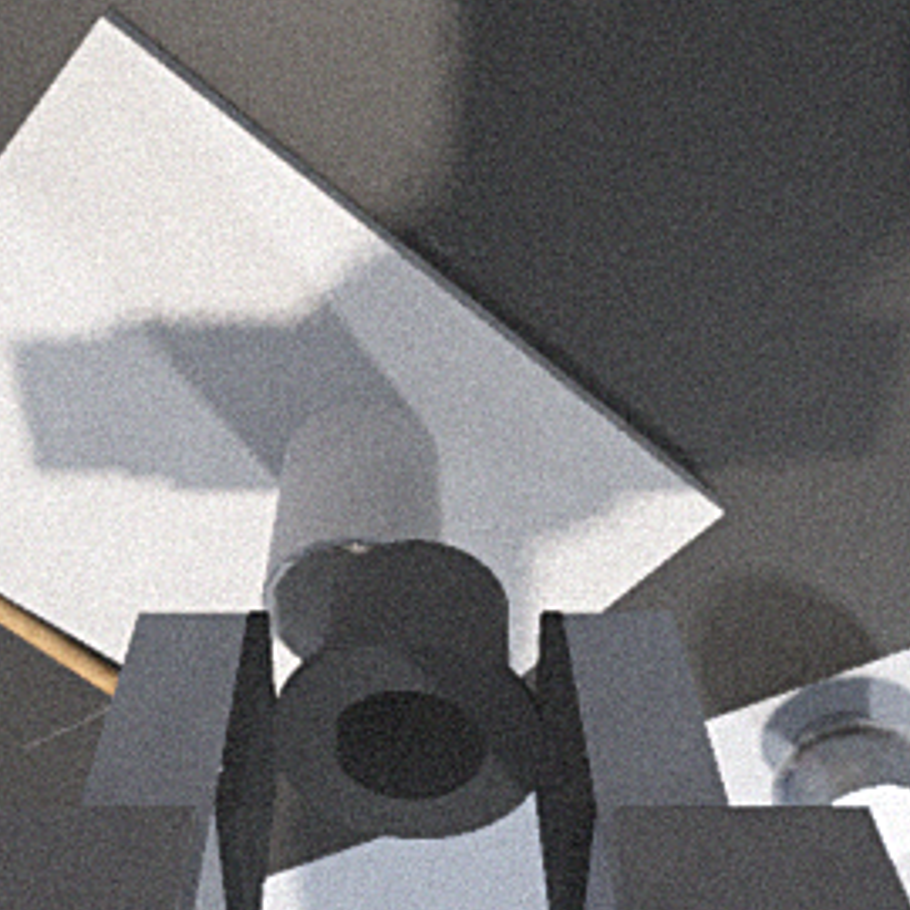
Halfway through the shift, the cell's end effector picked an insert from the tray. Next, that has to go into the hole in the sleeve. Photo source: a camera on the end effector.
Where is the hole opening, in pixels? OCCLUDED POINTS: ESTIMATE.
(355, 613)
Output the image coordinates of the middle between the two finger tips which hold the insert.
(405, 684)
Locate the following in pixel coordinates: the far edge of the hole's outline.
(355, 676)
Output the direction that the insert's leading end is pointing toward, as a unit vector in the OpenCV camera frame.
[0.07, -0.49, 0.87]
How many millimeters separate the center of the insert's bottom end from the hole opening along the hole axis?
5 mm
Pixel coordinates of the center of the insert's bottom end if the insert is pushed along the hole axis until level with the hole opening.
(419, 583)
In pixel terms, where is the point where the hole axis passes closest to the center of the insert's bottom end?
(354, 640)
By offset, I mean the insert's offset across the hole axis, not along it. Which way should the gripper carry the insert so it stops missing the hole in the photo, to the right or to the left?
It should carry it to the left.
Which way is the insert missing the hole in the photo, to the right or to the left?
It's missing it to the right.
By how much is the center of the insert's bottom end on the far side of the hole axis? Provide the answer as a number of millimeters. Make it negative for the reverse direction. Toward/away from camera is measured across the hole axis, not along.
-5
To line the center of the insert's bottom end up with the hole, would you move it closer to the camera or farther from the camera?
farther
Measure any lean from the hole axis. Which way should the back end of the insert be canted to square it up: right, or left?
It should be canted right.
